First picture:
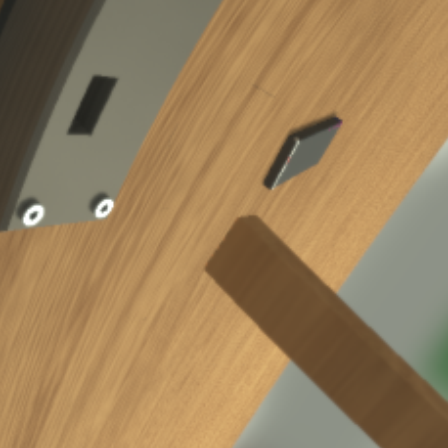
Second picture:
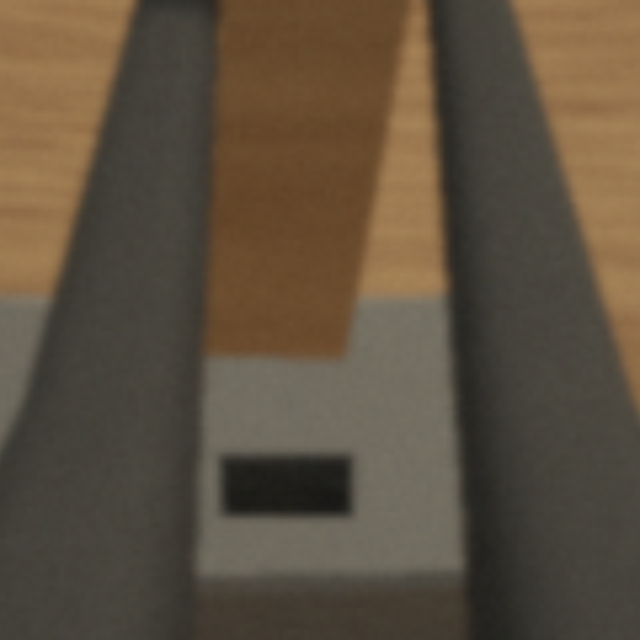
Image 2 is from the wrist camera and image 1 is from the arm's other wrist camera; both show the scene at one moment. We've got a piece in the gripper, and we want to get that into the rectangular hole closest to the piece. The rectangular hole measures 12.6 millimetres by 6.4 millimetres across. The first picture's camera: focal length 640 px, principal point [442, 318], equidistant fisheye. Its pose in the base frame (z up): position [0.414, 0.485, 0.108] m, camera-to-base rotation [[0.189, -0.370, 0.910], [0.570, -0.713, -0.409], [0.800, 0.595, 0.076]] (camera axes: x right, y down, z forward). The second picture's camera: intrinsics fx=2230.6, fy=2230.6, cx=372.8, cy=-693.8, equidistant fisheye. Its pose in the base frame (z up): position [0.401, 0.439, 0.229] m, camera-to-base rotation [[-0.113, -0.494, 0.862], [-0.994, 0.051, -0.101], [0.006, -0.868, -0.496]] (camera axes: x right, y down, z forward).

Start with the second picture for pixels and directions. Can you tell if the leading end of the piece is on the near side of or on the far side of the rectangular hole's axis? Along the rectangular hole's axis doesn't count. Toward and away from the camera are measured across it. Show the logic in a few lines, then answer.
The second picture: tip at [273, 332], rectangular hole at [285, 486]
The first picture: tip at [228, 240], rectangular hole at [92, 105]
Let g be the gap along the axis, d the offset away from the second picture's camera, and s the offset to the right in the second picture
s ≈ -0.1 mm
In the second picture it looks 12.3 mm out along the axis: 0.33 g + 0.94 d = 12.3
In the first picture it looks 30.2 mm out along the axis: 0.75 g + 0.58 d + 0.33 s = 30.2
Solving: g = 41.4 mm, d = -1.5 mm
=> near side

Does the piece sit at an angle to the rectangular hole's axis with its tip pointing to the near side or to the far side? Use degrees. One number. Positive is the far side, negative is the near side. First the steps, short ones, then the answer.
If it were straight, the piece would be seen about 23° from end-on
It's seen about 25° from end-on
Its rear end leans 25 - 23 = 2° to the far side, so its tip points to the near side
=> -2

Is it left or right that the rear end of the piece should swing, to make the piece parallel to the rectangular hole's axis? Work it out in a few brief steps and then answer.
Tip at [273, 332]
30 mm back along its center line: [295, 148]
If it were straight, that would be at [262, 158]
The difference has a component of 33.4 px right
At about 15.04 px/mm, that's 33.4 / 15.04 = 2.2 mm
Its rear end leans asin(2.2 / 30) = 4° that way, so its tip points left
=> left

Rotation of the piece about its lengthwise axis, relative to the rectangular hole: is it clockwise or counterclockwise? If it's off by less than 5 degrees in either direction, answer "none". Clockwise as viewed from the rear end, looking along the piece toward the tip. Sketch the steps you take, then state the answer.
Across its tip, its midline runs from [207, 330] to [339, 334]
Matched to the rectangular hole, that would run from [207, 331] to [339, 333]
So it's rolled about 0°
=> none

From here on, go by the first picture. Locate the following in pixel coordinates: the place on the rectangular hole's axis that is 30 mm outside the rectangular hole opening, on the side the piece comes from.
[187, 196]

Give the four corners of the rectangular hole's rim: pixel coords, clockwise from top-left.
[94, 75], [118, 78], [91, 134], [67, 134]

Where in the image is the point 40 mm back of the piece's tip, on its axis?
[409, 420]

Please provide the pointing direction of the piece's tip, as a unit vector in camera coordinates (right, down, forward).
[-0.72, -0.69, 0.05]

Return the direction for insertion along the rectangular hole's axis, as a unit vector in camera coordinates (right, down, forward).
[-0.76, -0.64, 0.10]

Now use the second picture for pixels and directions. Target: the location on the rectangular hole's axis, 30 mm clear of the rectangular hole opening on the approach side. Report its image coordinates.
[277, 369]

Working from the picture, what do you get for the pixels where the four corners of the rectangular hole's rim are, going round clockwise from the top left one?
[218, 455], [351, 454], [353, 515], [218, 517]

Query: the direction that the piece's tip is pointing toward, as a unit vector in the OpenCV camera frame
[-0.08, 0.78, 0.62]

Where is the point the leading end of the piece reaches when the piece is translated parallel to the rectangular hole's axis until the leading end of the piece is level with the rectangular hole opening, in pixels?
[285, 502]

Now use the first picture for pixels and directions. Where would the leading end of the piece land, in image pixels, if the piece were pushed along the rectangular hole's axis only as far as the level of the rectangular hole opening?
[85, 105]
